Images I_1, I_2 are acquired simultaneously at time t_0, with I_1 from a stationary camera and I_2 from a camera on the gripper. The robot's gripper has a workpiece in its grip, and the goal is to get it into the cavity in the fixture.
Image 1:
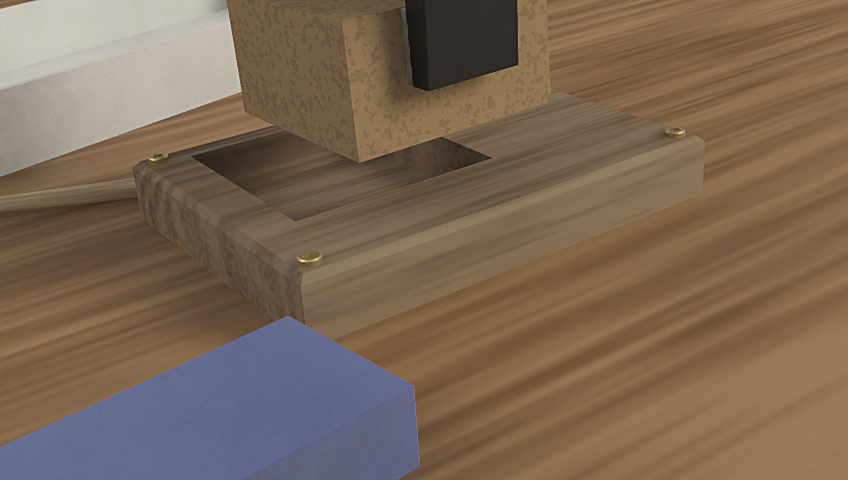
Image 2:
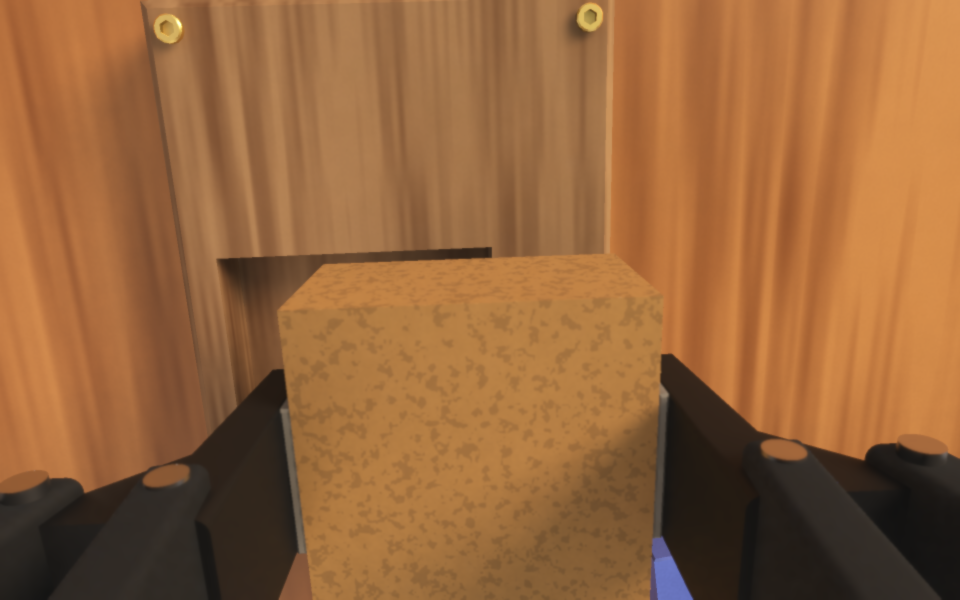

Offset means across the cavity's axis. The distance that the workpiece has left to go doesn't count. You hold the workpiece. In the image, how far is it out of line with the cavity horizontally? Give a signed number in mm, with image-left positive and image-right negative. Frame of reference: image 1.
-15 mm
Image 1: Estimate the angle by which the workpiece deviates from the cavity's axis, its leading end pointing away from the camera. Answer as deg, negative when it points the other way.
-1
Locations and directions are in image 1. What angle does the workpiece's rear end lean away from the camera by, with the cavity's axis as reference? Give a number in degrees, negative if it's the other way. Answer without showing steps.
1
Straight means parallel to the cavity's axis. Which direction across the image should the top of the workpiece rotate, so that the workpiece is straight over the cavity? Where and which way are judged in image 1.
Right
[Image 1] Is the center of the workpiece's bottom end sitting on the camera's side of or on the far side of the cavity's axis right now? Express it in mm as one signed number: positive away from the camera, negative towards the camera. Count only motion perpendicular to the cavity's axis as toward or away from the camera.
-18
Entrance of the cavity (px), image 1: x=337, y=157
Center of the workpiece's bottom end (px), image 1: x=393, y=106
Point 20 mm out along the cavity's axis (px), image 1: x=330, y=82
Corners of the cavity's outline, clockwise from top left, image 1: x=190, y=156, x=370, y=106, x=492, y=158, x=295, y=221
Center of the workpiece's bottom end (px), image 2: x=474, y=393
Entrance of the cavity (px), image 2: x=366, y=380
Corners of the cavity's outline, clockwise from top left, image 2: x=216, y=258, x=491, y=246, x=498, y=488, x=250, y=503
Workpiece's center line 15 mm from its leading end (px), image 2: x=476, y=429
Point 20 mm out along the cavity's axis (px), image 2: x=353, y=420
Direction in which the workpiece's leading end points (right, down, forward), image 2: [-0.02, -0.27, 0.96]
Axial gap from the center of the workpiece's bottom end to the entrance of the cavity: 18 mm
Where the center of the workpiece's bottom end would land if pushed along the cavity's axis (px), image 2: x=470, y=360
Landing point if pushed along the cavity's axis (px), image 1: x=399, y=178
